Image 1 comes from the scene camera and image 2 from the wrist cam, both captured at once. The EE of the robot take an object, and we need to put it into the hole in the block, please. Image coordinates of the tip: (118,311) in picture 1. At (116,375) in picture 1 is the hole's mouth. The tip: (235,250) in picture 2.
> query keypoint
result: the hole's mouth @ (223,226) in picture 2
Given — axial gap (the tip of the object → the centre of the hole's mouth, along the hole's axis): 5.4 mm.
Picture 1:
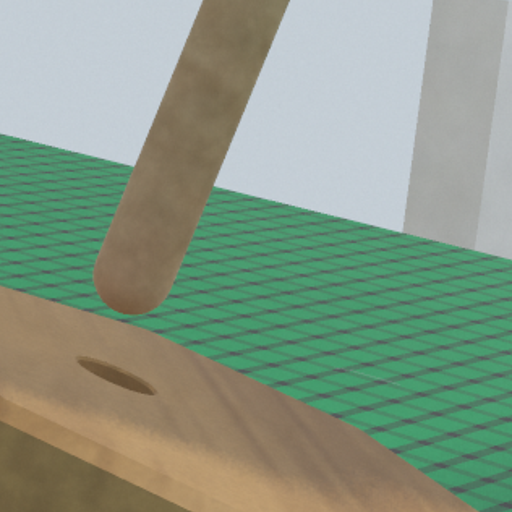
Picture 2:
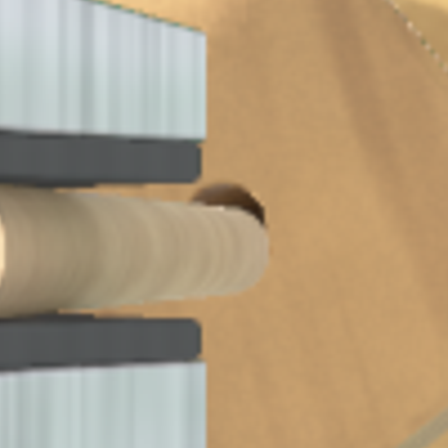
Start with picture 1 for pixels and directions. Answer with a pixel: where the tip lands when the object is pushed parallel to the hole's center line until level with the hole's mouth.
(96,361)
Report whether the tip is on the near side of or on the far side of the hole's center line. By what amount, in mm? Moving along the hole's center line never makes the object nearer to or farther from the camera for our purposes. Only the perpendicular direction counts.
Far side, 2.7 mm
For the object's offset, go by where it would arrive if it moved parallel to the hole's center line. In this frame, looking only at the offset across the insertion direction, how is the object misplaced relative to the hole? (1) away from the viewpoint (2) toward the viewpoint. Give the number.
1
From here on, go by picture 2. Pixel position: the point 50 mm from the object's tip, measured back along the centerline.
(87,250)
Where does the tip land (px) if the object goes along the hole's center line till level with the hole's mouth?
(248,253)
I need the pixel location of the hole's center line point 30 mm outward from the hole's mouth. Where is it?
(137,206)
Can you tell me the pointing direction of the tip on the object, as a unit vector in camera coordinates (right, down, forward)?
[0.27, 0.00, 0.96]
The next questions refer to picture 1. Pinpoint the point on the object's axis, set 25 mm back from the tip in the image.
(215,76)
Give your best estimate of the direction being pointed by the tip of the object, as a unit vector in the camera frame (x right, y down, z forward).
[-0.38, 0.92, 0.04]
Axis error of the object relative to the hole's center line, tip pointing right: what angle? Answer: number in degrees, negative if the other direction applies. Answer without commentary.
1
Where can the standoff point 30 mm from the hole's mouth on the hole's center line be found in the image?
(240,94)
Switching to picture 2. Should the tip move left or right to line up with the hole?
Left
